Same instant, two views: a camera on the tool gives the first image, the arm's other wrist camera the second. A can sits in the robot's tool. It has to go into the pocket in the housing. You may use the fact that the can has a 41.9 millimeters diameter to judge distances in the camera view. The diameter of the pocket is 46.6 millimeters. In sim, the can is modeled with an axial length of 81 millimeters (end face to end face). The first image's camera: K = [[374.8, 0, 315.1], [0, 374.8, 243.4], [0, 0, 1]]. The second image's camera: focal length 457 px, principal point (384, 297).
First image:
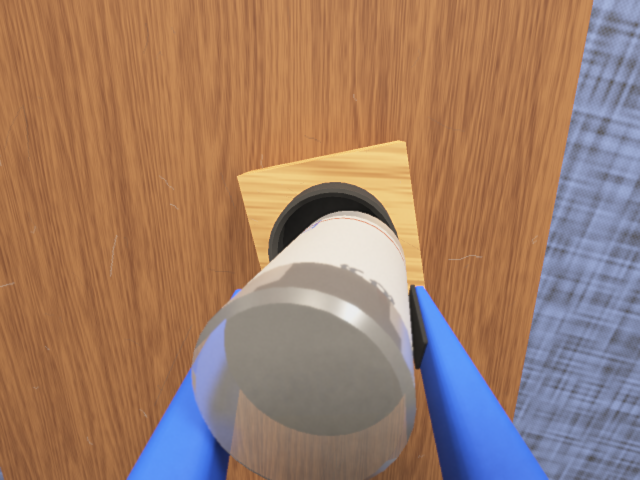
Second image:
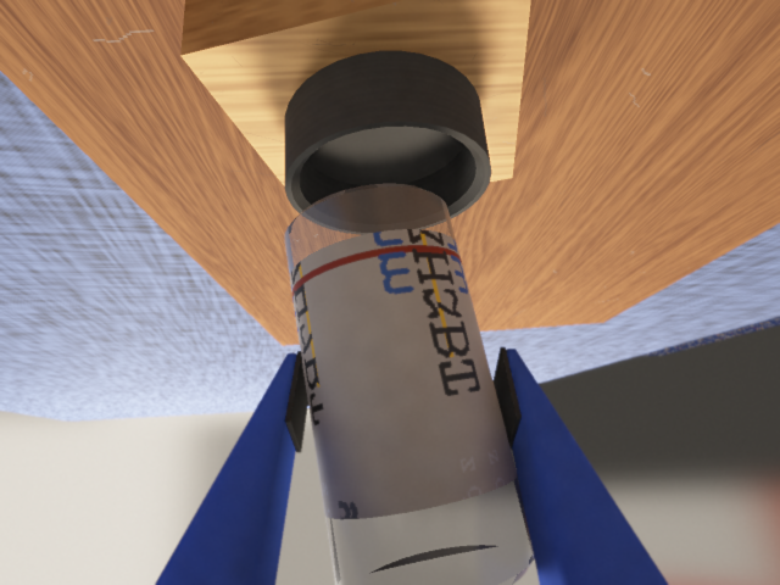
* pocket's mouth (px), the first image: (333, 254)
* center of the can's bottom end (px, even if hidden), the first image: (349, 264)
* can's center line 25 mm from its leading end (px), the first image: (339, 287)
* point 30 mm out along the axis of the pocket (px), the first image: (329, 282)
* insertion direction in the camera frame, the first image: [0.08, -0.29, 0.95]
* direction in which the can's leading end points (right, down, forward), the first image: [0.20, -0.25, 0.95]
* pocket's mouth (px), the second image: (388, 190)
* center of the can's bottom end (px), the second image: (365, 223)
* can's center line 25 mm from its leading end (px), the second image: (384, 316)
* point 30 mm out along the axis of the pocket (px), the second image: (397, 297)
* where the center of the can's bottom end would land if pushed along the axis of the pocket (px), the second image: (363, 190)
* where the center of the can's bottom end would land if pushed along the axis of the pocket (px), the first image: (349, 256)
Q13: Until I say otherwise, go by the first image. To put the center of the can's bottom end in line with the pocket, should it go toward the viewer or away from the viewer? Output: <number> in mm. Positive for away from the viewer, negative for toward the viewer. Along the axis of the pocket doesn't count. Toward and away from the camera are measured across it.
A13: -0.4
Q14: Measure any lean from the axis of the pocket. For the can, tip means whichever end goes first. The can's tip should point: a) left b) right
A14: a
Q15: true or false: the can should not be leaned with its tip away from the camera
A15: true
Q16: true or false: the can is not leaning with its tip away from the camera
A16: false
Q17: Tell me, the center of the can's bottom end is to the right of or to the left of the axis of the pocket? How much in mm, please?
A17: right, 6.6 mm
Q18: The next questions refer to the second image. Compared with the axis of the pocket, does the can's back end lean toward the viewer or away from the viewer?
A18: away
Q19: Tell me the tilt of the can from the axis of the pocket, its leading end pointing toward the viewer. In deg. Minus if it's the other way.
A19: 2.2
